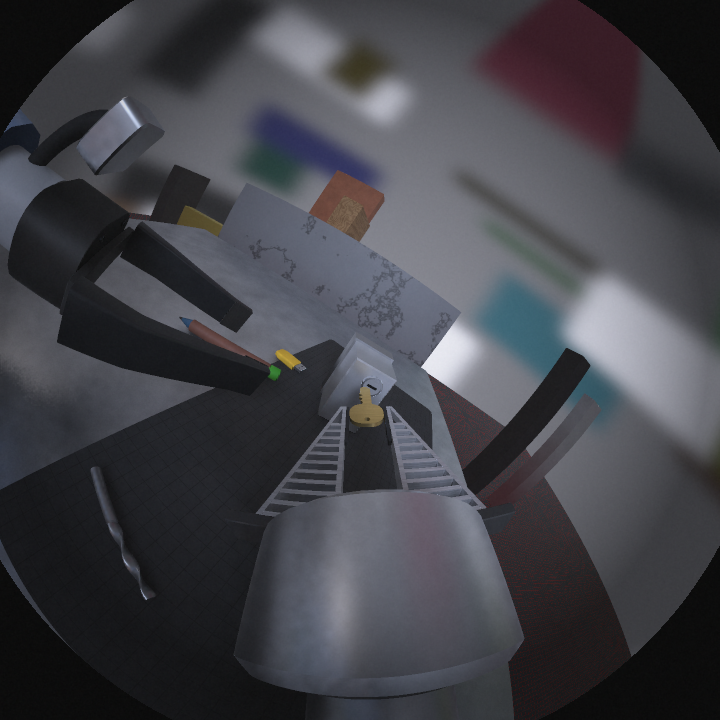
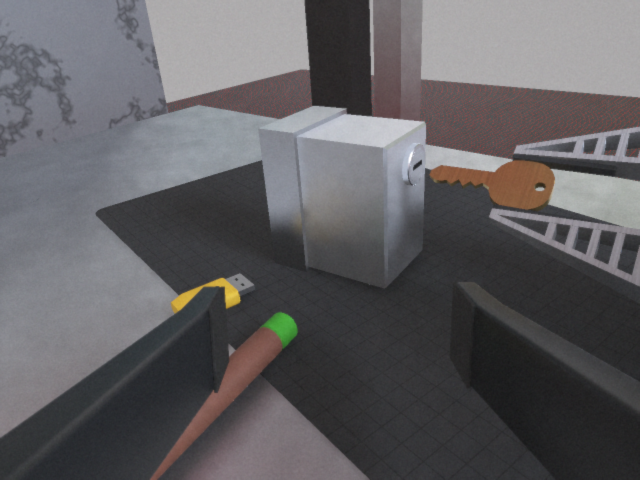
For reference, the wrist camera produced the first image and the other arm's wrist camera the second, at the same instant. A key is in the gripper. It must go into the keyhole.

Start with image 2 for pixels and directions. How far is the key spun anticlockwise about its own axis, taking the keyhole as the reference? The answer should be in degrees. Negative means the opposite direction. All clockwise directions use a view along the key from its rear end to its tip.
32.4
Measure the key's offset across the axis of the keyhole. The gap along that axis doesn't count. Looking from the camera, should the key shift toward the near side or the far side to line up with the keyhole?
Far side
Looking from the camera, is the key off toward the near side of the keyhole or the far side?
Near side
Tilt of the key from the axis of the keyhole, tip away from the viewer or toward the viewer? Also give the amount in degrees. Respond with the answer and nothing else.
1.4° toward
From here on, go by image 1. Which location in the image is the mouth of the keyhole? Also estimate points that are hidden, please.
[371, 387]
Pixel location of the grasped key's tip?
[363, 387]
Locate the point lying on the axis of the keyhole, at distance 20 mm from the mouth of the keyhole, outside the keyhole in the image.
[373, 399]
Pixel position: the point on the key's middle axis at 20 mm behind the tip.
[365, 401]
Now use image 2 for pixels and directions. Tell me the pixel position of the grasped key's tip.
[430, 173]
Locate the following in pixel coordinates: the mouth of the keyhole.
[417, 165]
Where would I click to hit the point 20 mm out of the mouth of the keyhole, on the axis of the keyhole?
[461, 171]
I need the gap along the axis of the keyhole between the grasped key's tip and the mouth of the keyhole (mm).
9.8
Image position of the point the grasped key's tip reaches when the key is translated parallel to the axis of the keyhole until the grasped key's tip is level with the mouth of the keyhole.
[409, 170]
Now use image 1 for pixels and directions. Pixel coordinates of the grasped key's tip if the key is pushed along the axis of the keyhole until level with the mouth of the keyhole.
[363, 382]
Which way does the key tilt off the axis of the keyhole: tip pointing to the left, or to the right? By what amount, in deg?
1.1° left
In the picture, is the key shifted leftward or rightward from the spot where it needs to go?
It's shifted leftward.
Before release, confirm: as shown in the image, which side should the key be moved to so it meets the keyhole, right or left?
Right
